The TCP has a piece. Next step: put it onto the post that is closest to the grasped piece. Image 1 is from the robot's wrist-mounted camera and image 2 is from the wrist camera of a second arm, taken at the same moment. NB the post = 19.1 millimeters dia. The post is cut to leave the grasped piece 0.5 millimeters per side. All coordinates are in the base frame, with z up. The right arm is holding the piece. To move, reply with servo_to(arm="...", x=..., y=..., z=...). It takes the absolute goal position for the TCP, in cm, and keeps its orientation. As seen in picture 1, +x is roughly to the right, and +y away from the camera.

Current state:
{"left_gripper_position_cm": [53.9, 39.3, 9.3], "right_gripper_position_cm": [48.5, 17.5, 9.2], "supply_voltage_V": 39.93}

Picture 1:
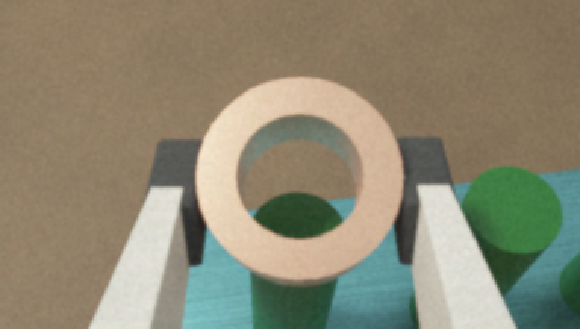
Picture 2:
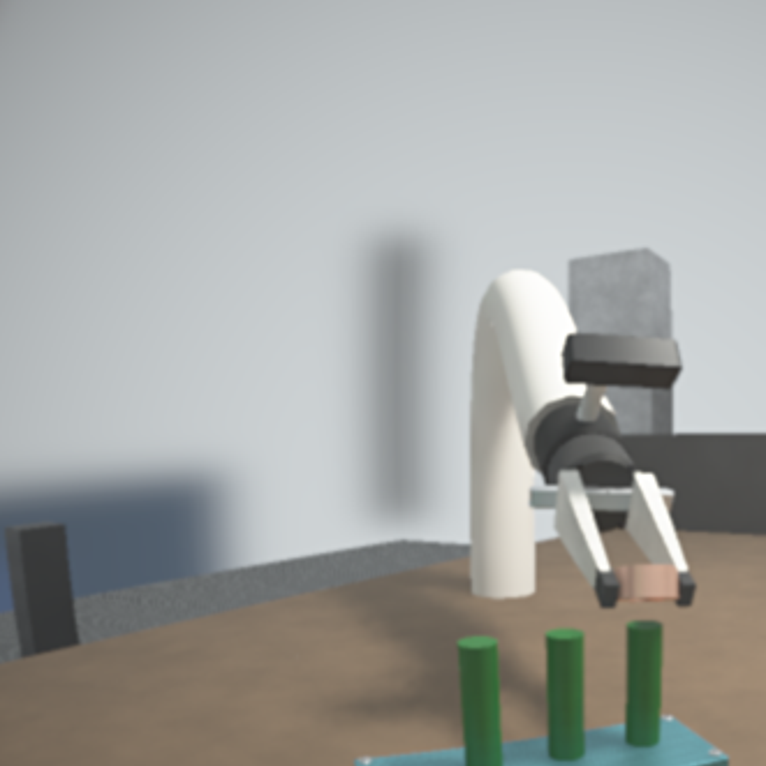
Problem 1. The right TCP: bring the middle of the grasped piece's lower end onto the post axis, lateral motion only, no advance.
servo_to(arm="right", x=48.5, y=17.3, z=9.2)
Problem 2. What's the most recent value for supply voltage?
39.93 V
